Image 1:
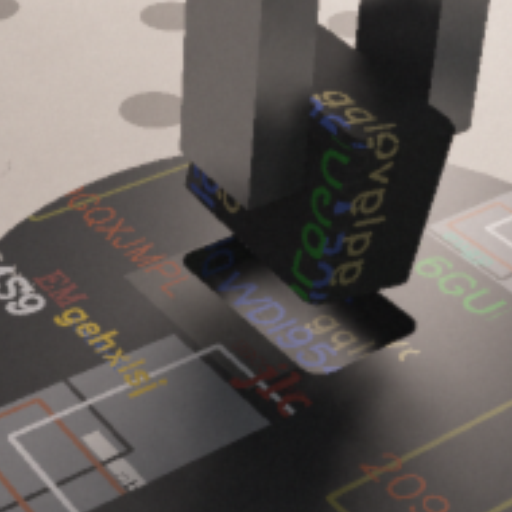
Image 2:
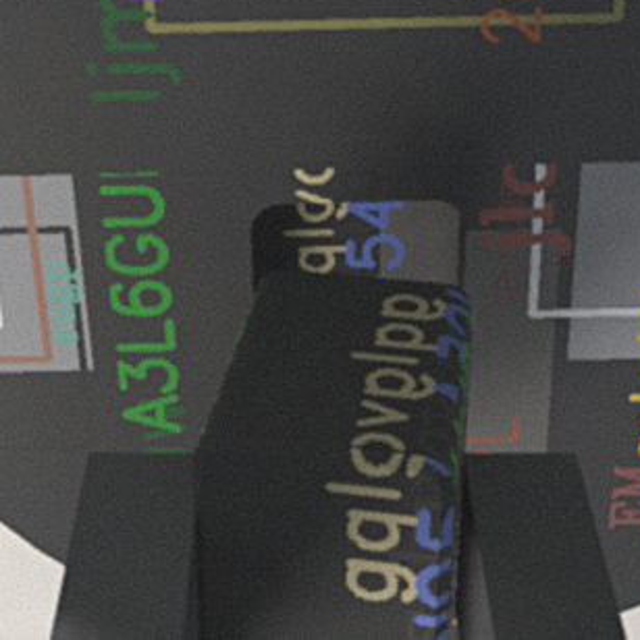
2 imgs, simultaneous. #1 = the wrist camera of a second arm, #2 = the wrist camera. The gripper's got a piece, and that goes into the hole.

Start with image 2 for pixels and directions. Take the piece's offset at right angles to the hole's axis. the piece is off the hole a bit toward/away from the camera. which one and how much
away, 2.0 mm
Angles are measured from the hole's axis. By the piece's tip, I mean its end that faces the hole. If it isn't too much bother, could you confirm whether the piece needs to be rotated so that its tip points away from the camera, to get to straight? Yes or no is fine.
No
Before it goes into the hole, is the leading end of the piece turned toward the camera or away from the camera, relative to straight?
away
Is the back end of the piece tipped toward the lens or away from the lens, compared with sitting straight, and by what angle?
Toward the lens, 5°
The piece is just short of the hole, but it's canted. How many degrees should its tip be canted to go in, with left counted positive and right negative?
+10°
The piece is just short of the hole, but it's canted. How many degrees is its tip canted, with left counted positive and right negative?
-10°
